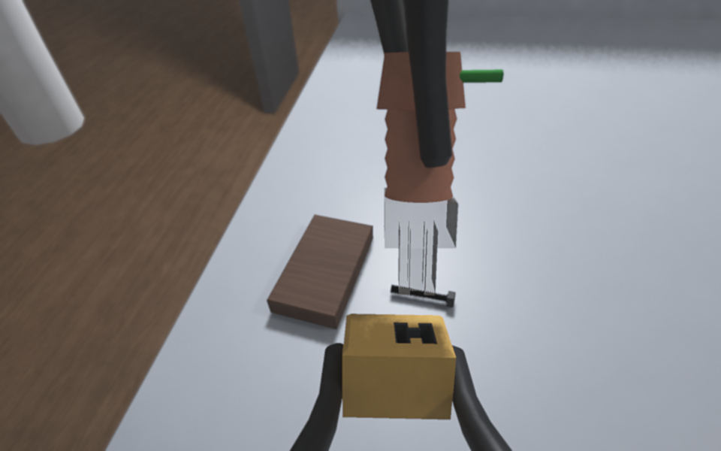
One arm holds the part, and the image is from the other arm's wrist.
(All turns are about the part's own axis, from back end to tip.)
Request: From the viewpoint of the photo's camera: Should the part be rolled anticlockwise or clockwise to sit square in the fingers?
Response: anticlockwise

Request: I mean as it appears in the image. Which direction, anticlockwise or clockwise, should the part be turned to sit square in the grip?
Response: anticlockwise

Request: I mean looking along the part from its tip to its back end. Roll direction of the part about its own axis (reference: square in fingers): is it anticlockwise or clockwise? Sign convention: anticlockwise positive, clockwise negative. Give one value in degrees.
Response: 12

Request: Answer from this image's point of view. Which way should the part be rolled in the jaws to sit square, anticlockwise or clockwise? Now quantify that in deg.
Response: 12° anticlockwise
